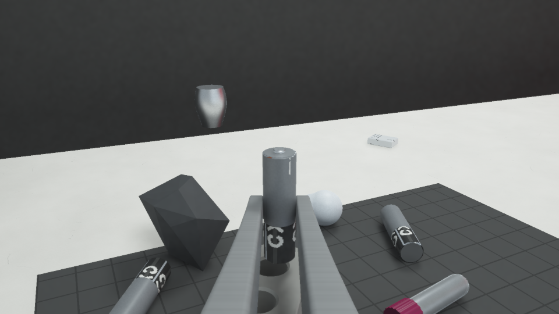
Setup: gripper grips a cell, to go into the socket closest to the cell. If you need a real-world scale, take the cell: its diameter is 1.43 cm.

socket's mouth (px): [271, 265]
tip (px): [279, 255]
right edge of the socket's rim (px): [287, 265]
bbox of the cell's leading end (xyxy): [264, 246, 295, 264]
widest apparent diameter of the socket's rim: 32 px
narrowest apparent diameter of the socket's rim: 18 px
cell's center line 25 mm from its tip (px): [279, 206]
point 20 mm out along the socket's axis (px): [271, 226]
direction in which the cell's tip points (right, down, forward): [0.00, 0.94, 0.35]
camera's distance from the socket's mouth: 20.5 cm
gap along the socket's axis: 6 mm
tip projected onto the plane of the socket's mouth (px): [279, 265]
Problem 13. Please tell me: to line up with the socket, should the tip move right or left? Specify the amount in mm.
4 mm left
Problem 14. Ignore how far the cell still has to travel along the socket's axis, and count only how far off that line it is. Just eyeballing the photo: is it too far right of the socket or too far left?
It's too far right.
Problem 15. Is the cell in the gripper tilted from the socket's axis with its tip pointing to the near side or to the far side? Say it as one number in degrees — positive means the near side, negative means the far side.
-1
